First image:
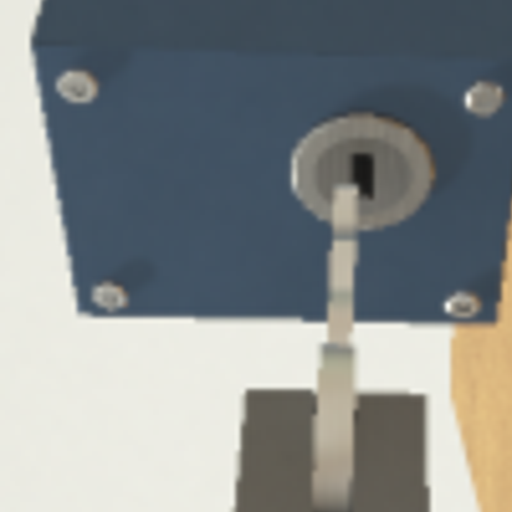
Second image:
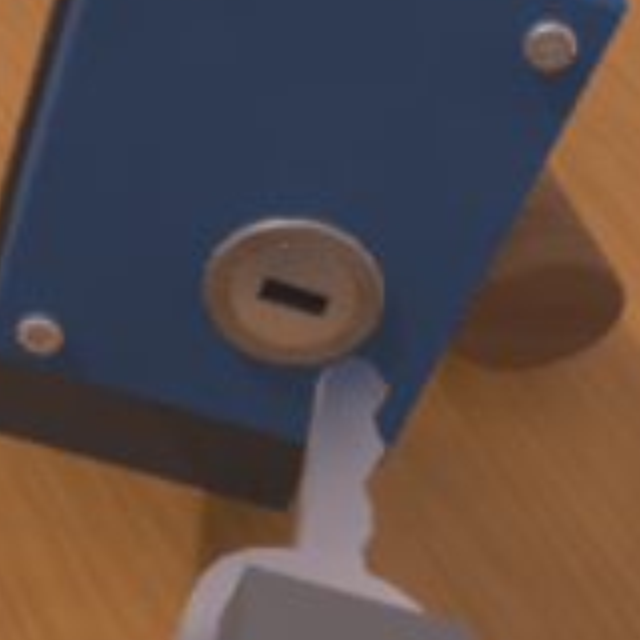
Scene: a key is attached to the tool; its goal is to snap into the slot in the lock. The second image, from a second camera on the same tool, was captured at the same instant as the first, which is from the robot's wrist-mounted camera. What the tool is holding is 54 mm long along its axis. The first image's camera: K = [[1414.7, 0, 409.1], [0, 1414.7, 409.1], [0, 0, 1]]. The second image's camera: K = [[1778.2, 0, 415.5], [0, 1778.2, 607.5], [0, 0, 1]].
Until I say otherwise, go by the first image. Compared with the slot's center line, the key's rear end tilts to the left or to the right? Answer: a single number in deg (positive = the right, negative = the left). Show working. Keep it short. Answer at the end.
Tip at [346, 191]
30 mm back along its center line: [337, 379]
If it were straight, that would be at [341, 364]
The difference has a component of 3.1 px to the left
At about 9.05 px/mm, that's 3.1 / 9.05 = 0.3 mm
Its rear end leans asin(0.3 / 30) = 1° that way, so its tip points to the right
Answer: -1

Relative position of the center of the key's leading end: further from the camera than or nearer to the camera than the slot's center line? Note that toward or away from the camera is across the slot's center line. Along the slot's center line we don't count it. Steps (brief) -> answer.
The first image: tip at [346, 191], slot at [362, 176]
The second image: tip at [357, 369], slot at [293, 297]
Let g be the gap along the axis, d the offset away from the first image's camera, and s the offset to the right in the first image
s ≈ -2.1 mm
In the first image it looks 1.9 mm out along the axis: 0.62 g + 0.78 d + 0.01 s = 1.9
In the second image it looks 6.7 mm out along the axis: 0.61 g - 0.23 d + 0.75 s = 6.7
Solving: g = 11.2 mm, d = -6.4 mm
Answer: nearer

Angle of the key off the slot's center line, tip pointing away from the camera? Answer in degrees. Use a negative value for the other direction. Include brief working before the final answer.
Tip at [346, 191]
30 mm back along its center line: [337, 379]
If it were straight, that would be at [341, 364]
The difference has a component of 14.9 px further from the camera
At about 6.26 px/mm, that's 14.9 / 6.26 = 2.4 mm
Its rear end leans asin(2.4 / 30) = 5° that way, so its tip points nearer to the camera
Answer: -5
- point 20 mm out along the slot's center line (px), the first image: [361, 278]
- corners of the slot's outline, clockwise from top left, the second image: [265, 276], [331, 297], [321, 318], [256, 297]
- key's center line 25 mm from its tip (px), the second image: [335, 539]
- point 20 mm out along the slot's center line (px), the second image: [286, 425]
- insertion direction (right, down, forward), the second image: [-0.01, -0.74, 0.67]
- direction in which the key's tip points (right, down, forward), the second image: [0.06, -0.71, 0.70]
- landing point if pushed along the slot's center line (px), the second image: [358, 300]
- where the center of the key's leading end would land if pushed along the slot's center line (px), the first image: [347, 136]

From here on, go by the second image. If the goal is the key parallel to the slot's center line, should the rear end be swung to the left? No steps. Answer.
no

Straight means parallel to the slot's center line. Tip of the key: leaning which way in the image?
Right
